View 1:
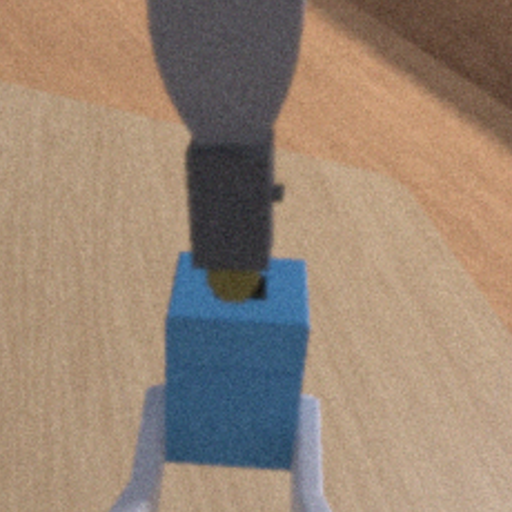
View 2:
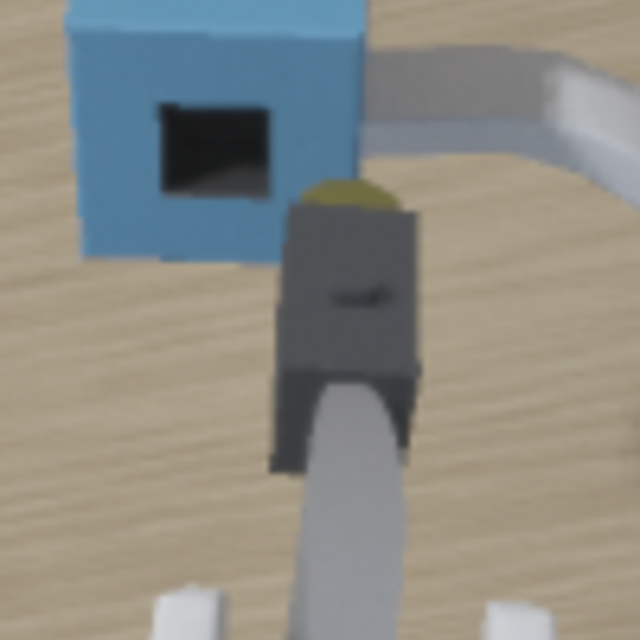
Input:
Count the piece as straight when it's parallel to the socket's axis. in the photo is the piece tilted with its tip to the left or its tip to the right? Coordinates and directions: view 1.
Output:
right
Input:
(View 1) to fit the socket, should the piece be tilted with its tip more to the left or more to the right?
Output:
left
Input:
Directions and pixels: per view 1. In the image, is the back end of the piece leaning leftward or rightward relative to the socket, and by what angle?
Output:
Leftward, 5°
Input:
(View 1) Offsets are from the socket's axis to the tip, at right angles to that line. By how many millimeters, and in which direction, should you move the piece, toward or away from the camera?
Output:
8.0 mm away from the camera
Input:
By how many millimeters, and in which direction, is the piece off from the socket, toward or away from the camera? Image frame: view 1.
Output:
8.0 mm toward the camera
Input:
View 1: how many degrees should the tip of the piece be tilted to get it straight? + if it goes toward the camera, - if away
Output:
+2°
